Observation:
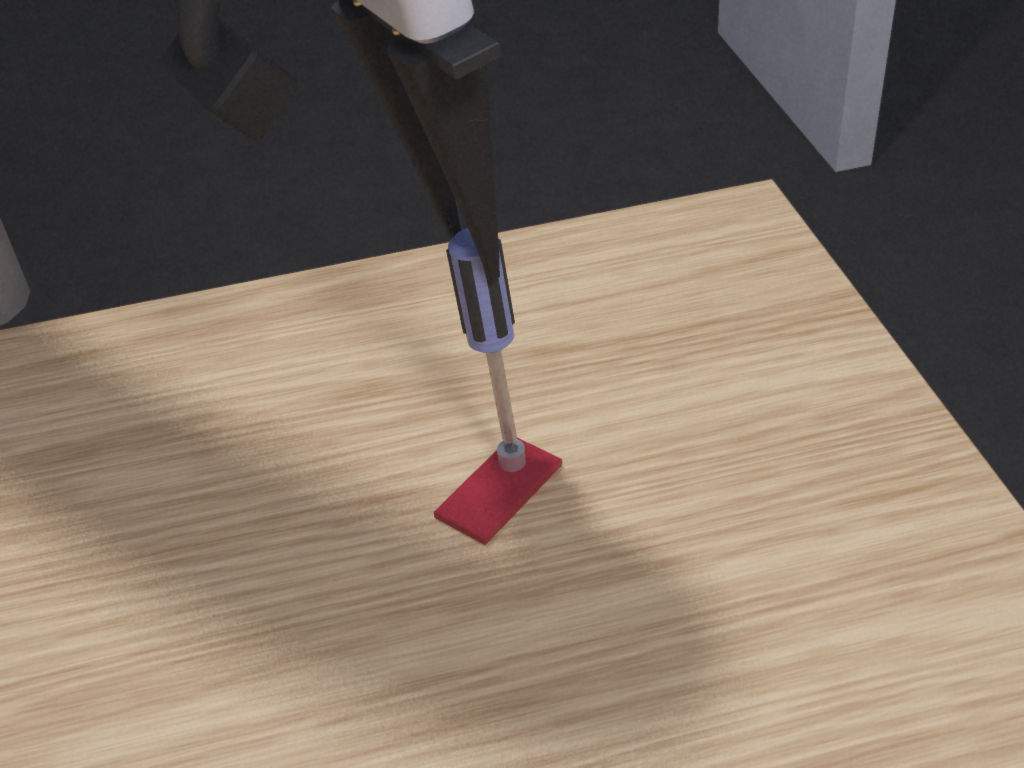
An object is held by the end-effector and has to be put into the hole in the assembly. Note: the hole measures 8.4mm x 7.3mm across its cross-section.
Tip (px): (510, 439)
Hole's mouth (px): (510, 448)
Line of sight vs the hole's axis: 45.1°
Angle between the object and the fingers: 6.9°
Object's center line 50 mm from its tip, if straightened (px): (502, 366)
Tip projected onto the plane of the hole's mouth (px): (510, 447)

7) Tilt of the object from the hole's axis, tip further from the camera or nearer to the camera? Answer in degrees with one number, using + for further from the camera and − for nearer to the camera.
-3.1

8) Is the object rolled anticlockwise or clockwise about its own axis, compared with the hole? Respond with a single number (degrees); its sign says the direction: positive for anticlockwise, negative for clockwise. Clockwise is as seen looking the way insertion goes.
-21.7

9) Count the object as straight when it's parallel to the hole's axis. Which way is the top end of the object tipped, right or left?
It's tipped left.

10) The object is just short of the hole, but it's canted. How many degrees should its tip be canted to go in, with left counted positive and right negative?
+3.7°
